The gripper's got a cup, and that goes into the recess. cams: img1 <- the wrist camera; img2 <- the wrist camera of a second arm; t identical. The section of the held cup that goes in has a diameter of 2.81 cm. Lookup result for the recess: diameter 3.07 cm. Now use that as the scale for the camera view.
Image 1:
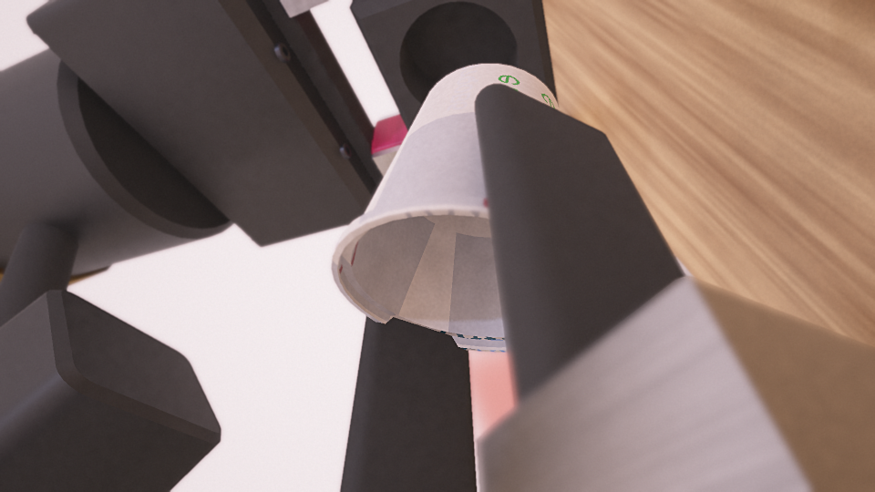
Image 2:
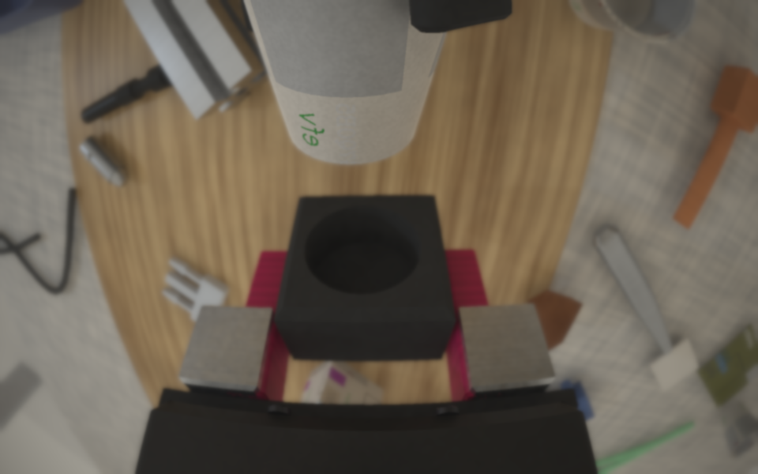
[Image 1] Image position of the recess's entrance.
(458, 65)
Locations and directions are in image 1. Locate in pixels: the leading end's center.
(489, 126)
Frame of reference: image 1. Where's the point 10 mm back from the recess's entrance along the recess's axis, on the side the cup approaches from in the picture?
(457, 86)
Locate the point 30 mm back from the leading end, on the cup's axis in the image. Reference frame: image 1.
(474, 246)
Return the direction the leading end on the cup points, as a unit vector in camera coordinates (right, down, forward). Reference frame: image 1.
[0.15, -0.81, 0.56]
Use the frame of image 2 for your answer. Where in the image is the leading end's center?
(352, 122)
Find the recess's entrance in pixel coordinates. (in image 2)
(362, 245)
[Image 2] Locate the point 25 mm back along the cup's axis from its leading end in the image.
(351, 14)
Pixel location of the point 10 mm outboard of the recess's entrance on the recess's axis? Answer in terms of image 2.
(360, 217)
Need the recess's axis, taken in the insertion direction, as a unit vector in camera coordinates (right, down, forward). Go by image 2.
[0.01, 0.68, 0.73]
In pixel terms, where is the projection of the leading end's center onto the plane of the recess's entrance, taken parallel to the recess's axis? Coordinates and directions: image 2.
(358, 223)
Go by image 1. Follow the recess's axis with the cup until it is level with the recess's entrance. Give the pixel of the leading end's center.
(487, 50)
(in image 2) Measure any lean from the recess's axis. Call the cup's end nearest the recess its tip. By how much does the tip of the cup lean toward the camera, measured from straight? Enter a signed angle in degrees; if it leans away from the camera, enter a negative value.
-7°
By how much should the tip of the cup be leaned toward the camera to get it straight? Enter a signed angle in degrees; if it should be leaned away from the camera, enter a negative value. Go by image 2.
7°
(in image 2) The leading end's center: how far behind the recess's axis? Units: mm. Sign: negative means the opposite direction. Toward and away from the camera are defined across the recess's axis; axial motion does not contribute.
8.0
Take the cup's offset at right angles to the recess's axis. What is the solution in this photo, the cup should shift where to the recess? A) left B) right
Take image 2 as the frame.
B
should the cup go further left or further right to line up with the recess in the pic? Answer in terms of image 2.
further right
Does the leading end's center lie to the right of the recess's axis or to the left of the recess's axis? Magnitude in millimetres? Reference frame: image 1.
Right, 7.2 mm
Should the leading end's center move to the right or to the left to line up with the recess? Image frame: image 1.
Left
